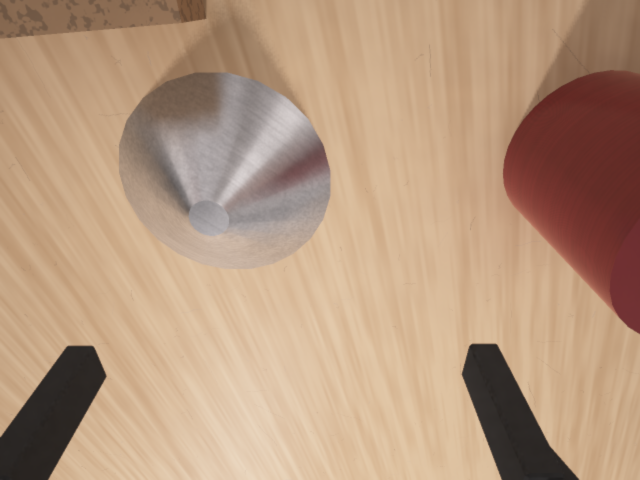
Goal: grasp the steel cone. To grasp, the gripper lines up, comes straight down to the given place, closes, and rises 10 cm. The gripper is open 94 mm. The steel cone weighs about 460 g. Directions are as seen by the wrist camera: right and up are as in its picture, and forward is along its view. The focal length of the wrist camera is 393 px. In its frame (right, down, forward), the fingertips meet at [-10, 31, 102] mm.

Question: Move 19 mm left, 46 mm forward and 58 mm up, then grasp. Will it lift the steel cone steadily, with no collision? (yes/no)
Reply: no
